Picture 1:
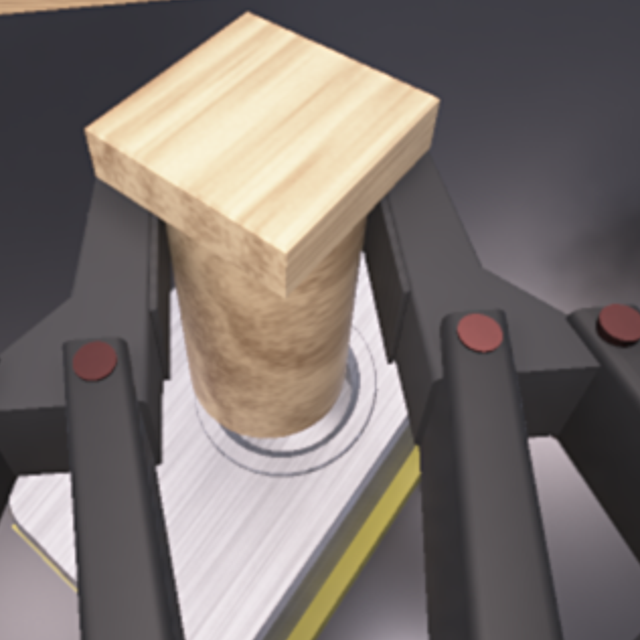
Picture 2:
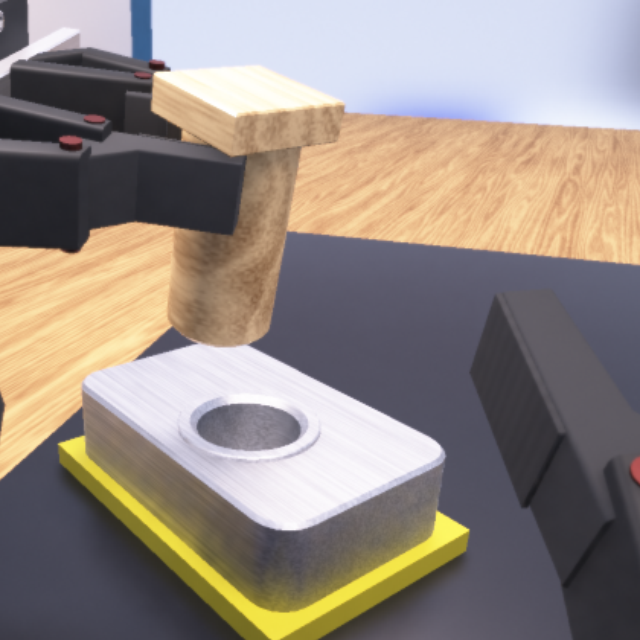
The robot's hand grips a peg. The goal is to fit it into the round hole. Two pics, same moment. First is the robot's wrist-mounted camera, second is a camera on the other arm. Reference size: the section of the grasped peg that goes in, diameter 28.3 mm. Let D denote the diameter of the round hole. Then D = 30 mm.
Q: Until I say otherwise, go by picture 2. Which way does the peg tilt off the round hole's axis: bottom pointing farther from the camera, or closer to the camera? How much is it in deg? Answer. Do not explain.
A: 10 degrees farther

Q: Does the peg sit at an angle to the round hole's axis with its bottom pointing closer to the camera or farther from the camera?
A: Farther

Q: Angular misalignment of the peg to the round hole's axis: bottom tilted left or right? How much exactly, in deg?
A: 6 degrees left

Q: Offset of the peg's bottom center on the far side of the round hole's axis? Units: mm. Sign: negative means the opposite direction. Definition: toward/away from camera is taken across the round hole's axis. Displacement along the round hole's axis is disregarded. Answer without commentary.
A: 1.0

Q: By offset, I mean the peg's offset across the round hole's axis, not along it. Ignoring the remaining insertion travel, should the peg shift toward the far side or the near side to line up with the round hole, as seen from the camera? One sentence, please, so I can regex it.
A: It should shift toward the near side.
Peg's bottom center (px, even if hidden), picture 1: x=267, y=370
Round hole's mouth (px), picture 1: x=283, y=380
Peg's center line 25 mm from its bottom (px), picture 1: x=266, y=291
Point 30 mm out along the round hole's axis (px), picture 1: x=260, y=323
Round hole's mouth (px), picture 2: x=249, y=420
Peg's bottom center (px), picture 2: x=217, y=322
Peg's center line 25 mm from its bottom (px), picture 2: x=228, y=239
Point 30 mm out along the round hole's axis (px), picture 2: x=252, y=322
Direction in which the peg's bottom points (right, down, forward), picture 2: [-0.11, 0.82, 0.57]
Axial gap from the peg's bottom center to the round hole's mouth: 29.3 mm
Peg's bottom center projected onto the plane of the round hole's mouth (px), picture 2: x=216, y=418
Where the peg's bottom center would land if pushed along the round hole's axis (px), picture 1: x=289, y=421

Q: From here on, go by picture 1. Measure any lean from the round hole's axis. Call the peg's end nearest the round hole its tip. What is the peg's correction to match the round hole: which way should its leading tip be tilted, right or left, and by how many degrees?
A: Right, 11 degrees

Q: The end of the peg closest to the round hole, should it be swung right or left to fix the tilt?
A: It should be swung right.
